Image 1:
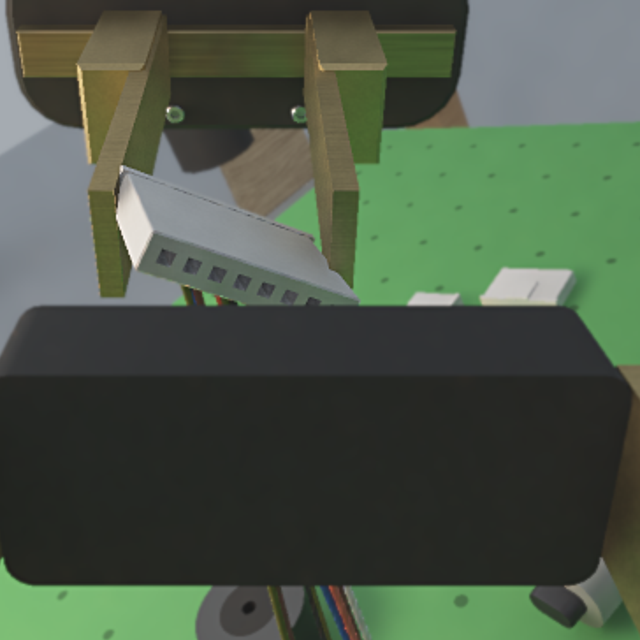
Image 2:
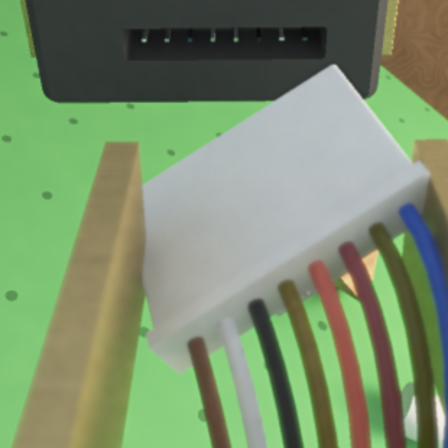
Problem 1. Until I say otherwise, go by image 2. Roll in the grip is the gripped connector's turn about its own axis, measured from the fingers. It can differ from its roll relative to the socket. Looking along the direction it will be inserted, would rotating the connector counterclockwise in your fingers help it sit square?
No
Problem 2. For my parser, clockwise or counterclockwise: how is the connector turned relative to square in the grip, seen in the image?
counterclockwise
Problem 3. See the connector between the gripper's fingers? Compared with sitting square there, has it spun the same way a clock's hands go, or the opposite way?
It has spun the opposite way to a clock's hands, by 27°.
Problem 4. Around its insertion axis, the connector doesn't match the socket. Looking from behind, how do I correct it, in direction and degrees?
Clockwise by 27°
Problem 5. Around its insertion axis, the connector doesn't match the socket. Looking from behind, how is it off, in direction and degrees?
Counter-clockwise by 27°
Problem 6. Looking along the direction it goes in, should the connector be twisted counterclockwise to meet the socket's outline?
No.
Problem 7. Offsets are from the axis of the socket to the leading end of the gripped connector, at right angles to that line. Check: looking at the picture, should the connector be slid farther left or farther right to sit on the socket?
Farther left
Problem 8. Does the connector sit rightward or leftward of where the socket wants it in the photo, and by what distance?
Rightward, 2 mm
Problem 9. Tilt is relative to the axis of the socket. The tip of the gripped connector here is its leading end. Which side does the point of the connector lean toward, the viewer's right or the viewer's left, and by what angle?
The viewer's left, 17°
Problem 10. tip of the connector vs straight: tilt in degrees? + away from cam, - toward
+2°
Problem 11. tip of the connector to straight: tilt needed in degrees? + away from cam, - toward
-2°
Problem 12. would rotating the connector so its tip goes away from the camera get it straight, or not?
no
